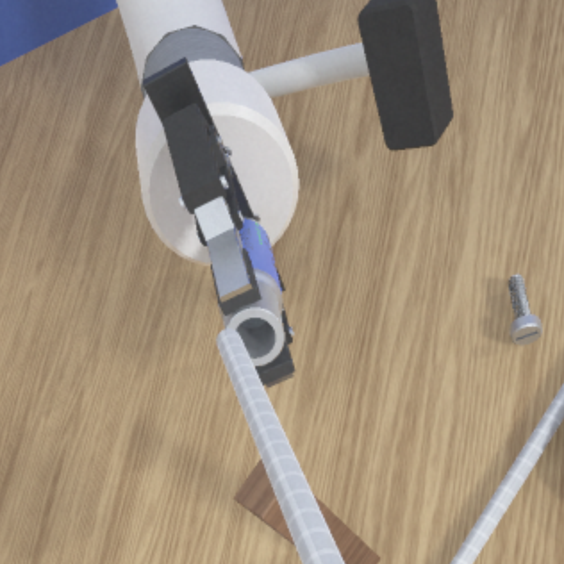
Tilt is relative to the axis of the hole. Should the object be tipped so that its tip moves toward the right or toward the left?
Its tip should move toward the right.
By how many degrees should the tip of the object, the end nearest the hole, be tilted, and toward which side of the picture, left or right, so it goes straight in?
8.4° to the right
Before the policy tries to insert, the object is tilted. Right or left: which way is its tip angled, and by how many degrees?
Left, 8.4 degrees
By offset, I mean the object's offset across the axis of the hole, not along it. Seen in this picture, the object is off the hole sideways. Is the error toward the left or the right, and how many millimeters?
Toward the left, 10 mm
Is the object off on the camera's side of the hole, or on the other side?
the camera's side
